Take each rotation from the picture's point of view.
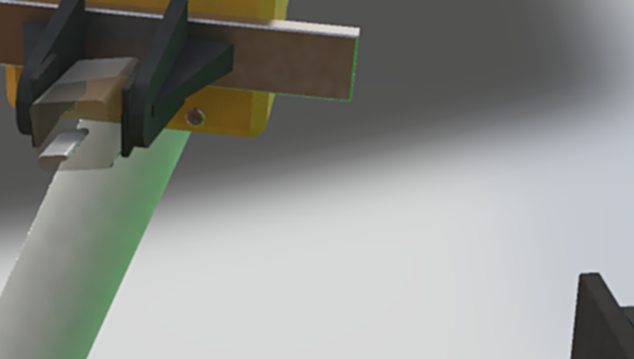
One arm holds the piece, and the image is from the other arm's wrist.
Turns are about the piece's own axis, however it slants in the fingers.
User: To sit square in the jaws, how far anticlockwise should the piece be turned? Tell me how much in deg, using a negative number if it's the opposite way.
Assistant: -9
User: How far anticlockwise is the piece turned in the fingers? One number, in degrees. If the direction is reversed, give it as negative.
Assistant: 9
